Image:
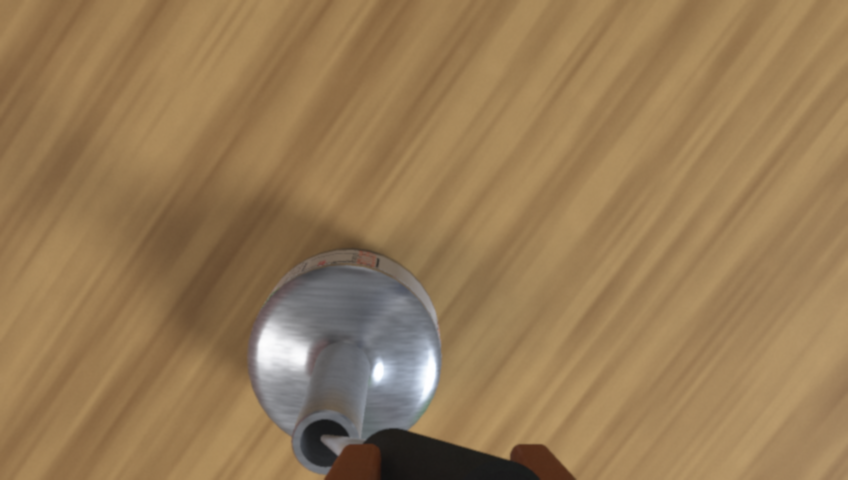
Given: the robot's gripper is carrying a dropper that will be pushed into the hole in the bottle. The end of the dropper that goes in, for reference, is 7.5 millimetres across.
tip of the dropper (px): (324, 438)
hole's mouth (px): (325, 443)
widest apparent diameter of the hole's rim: 51 px
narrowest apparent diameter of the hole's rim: 48 px
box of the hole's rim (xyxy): [300, 419, 350, 467]
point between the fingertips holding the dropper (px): (445, 476)
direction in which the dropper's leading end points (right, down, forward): [-0.29, 0.10, 0.95]
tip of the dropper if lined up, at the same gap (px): (324, 446)
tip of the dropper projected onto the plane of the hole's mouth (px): (325, 435)

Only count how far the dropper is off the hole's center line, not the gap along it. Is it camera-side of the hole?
Yes.

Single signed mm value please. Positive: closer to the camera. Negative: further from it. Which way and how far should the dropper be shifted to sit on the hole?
-1.7

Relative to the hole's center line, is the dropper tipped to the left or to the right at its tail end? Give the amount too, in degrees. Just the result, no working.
12.7° right

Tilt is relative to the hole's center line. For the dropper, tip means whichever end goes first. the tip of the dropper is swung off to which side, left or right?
left

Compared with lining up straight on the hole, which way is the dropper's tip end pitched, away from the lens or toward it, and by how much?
Away from the lens, 19.2°
